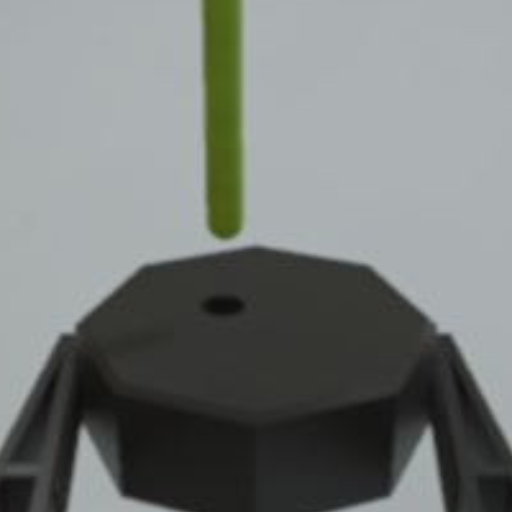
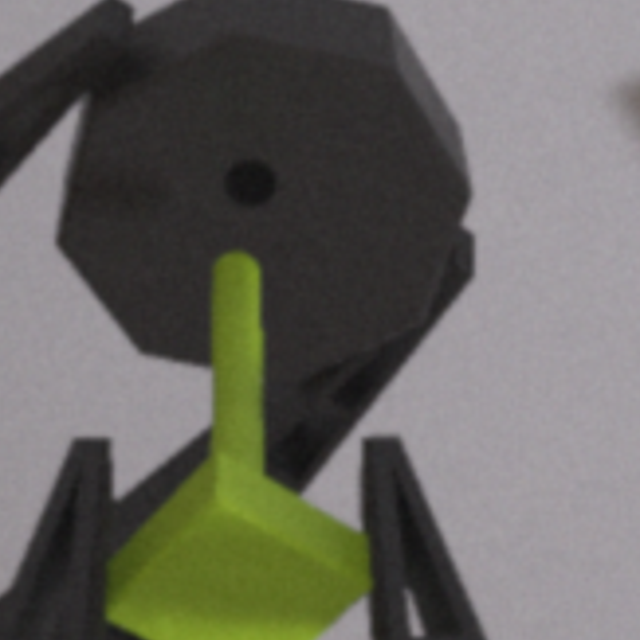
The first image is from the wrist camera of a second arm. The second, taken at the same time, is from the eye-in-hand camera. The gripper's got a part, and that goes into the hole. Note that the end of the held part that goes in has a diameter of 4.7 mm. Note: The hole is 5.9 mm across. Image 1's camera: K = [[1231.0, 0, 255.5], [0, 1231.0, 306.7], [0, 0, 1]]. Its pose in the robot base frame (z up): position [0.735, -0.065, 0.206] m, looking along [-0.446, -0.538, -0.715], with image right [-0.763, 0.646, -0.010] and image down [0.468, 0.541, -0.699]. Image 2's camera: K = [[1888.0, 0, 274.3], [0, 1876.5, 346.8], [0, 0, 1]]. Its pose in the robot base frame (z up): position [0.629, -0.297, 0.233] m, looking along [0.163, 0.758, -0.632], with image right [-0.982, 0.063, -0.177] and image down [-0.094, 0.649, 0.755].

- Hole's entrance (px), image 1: (222, 305)
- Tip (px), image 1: (225, 238)
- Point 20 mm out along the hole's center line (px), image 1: (220, 161)
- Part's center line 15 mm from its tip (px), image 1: (223, 122)
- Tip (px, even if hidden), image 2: (235, 262)
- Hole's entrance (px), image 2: (250, 183)
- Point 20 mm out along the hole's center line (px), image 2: (251, 287)
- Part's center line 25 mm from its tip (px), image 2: (236, 409)
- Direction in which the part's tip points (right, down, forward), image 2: [-0.02, -0.59, 0.81]
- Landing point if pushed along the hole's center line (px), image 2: (235, 206)
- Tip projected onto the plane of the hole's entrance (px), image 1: (226, 317)

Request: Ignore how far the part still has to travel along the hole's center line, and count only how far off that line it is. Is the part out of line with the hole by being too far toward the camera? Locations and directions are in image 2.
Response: No
